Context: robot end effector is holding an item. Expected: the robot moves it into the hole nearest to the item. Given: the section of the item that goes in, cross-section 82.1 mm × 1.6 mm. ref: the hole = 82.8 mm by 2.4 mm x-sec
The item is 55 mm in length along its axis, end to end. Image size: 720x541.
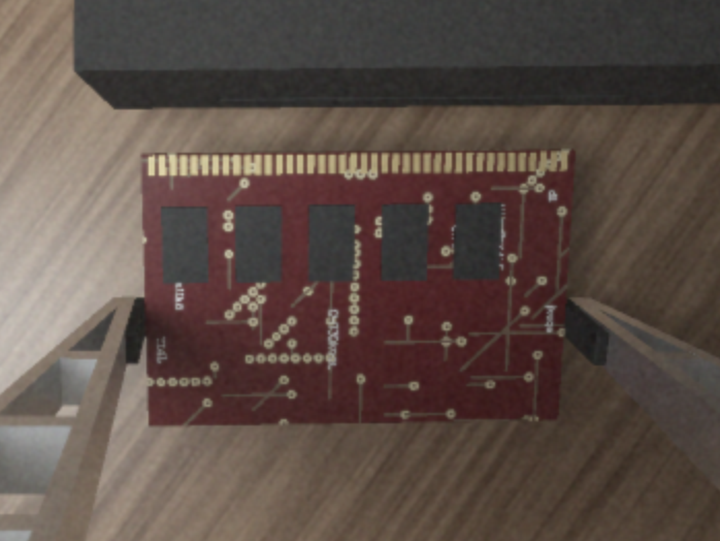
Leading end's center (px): [358, 151]
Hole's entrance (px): [437, 97]
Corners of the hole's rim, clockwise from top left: [224, 98], [658, 94], [651, 97], [225, 100]
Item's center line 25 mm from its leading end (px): [355, 279]
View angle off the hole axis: 79.7°
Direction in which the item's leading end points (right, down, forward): [-0.01, -0.99, -0.17]
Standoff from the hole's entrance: 10.1 mm
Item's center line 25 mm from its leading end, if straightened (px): [359, 284]
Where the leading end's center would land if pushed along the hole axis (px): [357, 98]
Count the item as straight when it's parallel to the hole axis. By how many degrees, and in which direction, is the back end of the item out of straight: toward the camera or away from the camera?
13.9°, away from the camera
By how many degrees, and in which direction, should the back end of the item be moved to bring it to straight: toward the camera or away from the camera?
13.9°, toward the camera
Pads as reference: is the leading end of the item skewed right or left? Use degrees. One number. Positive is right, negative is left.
-0.9
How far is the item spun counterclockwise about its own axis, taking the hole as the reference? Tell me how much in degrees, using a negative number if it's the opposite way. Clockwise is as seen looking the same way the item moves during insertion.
-2.9
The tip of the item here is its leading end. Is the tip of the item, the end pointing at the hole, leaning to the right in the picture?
Yes
